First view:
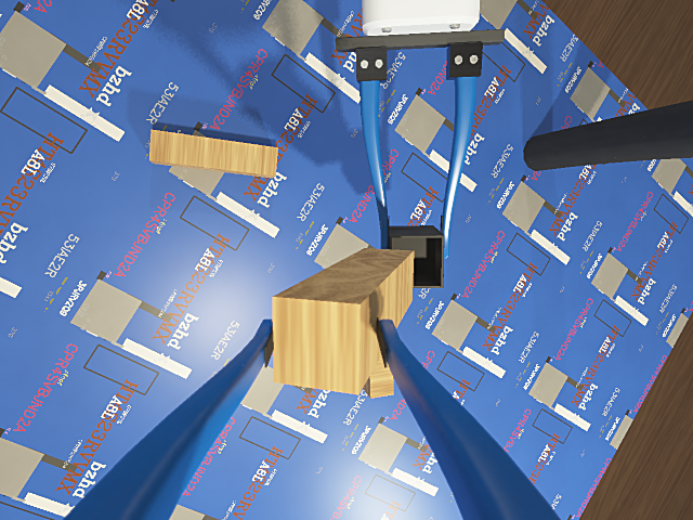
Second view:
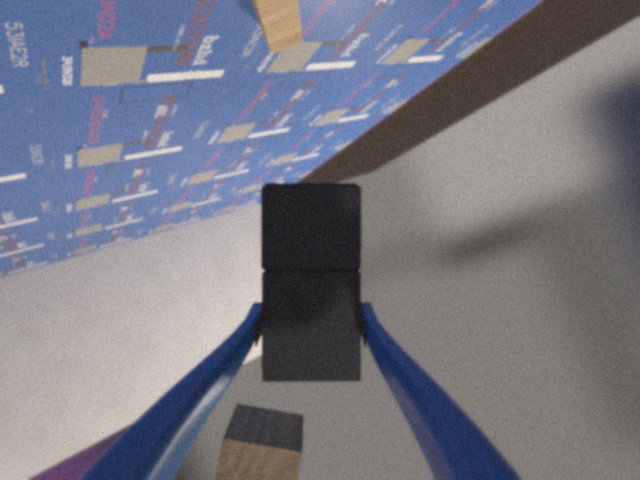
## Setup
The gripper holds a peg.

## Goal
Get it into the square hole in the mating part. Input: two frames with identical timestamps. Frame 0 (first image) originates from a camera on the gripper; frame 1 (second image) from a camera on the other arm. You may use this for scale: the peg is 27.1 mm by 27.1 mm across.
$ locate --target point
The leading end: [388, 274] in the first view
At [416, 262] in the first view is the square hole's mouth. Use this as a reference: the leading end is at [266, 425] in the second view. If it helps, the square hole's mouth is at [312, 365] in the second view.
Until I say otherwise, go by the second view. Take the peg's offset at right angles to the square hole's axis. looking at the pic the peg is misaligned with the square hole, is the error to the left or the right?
to the left

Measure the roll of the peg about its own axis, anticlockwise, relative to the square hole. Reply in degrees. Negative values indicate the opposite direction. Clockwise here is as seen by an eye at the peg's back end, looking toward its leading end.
-2

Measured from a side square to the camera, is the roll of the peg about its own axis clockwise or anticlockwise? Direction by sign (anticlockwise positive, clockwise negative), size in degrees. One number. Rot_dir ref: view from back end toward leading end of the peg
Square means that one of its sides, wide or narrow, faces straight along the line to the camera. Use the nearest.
0

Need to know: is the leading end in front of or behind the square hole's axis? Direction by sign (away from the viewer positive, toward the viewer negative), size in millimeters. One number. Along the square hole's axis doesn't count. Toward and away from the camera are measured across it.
3.7

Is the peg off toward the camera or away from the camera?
away from the camera
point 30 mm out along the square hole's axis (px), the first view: [420, 272]
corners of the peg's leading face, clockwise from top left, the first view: [364, 248], [414, 250], [412, 300], [363, 296]
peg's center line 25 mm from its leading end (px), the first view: [378, 283]
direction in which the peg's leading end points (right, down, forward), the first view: [0.28, -0.15, 0.95]
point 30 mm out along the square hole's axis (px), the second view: [312, 446]
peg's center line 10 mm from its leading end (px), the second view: [261, 452]
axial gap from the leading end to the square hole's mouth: 23.4 mm
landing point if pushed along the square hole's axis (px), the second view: [266, 362]
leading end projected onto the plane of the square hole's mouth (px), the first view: [388, 266]

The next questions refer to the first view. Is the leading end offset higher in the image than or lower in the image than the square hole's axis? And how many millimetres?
2.8 mm lower

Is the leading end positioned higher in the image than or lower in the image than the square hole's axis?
lower
